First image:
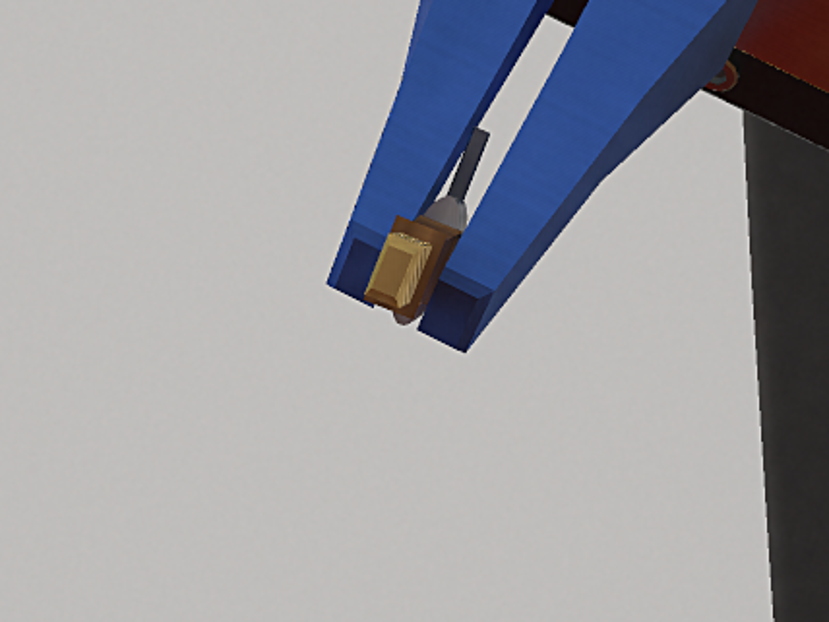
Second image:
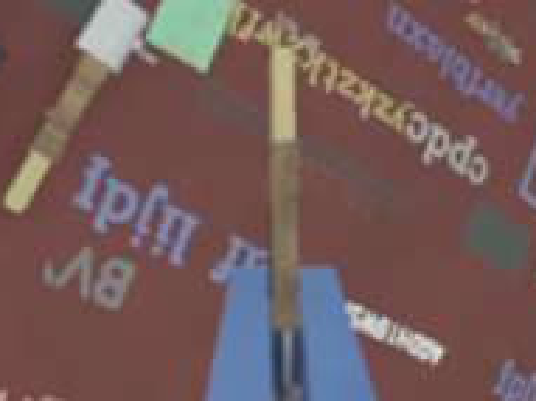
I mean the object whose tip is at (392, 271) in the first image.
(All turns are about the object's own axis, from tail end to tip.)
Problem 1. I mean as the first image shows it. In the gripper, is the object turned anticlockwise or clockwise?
anticlockwise
